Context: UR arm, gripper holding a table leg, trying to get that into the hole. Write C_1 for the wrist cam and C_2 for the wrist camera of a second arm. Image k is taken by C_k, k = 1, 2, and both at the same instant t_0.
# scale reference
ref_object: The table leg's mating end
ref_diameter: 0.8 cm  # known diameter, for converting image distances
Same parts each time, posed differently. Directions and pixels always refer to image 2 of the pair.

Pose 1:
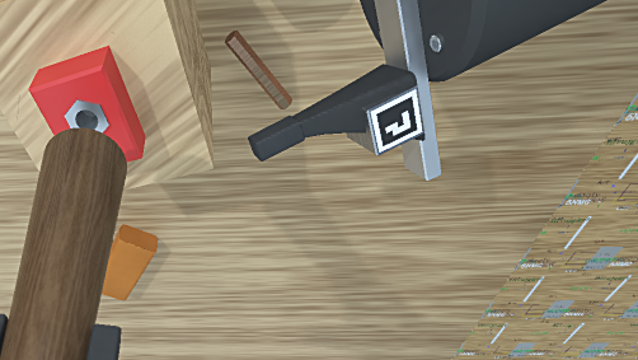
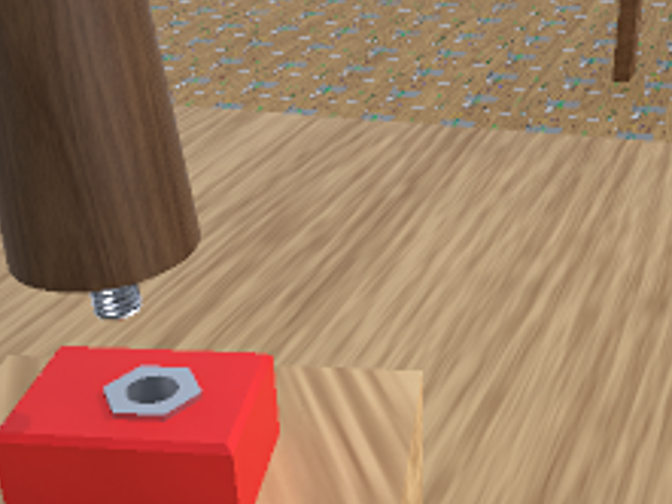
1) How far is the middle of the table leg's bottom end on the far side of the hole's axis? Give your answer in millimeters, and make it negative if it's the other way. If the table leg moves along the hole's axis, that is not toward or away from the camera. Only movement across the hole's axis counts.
-2

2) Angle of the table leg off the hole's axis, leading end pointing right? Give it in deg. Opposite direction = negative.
2

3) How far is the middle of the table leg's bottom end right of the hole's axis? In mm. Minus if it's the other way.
-3

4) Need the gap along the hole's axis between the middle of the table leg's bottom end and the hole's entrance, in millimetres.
17 mm

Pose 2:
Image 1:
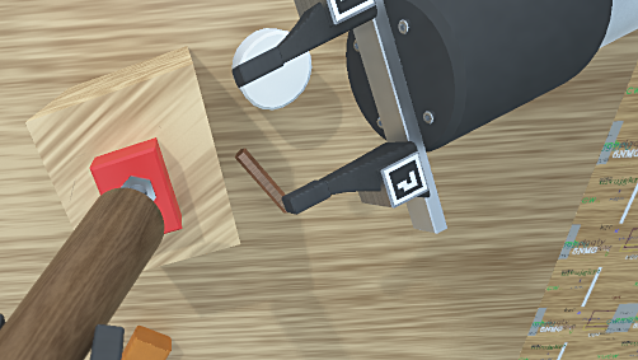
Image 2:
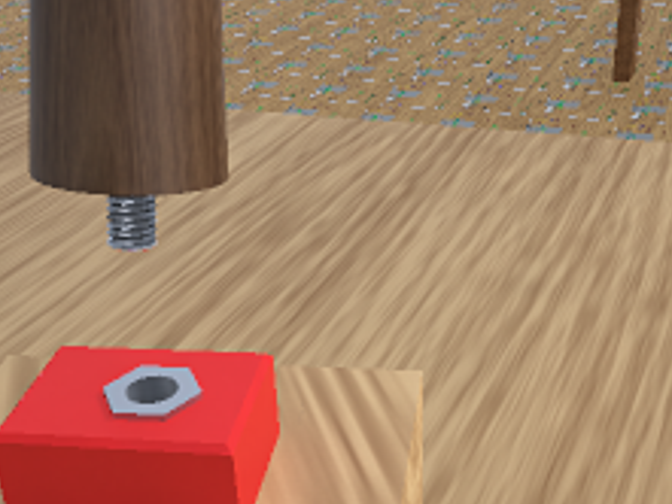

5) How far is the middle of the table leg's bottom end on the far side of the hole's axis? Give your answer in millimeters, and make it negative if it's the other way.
-1

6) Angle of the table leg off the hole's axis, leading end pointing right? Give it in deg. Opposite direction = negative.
-8

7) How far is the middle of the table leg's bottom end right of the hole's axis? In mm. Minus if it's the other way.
1

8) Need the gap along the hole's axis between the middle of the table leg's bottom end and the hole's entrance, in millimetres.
28 mm

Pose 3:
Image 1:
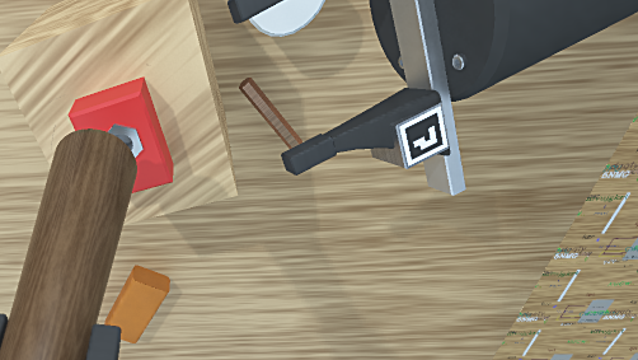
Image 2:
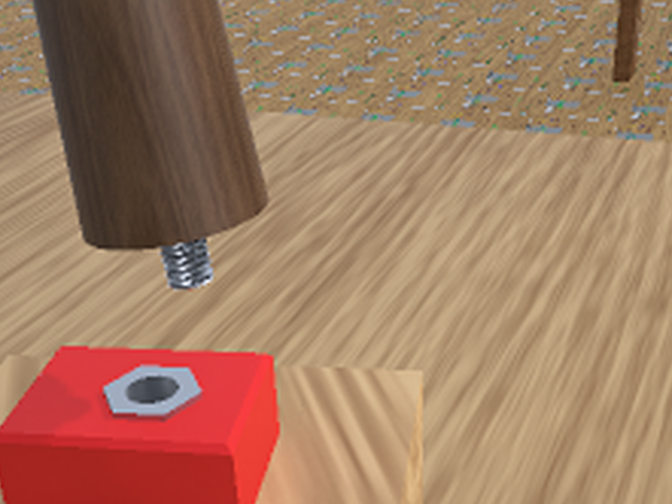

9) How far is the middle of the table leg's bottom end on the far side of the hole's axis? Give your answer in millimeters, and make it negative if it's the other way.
0

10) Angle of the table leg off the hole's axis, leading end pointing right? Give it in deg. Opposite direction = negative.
5

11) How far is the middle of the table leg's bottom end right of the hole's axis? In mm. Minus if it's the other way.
9

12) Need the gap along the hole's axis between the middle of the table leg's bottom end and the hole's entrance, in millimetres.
19 mm
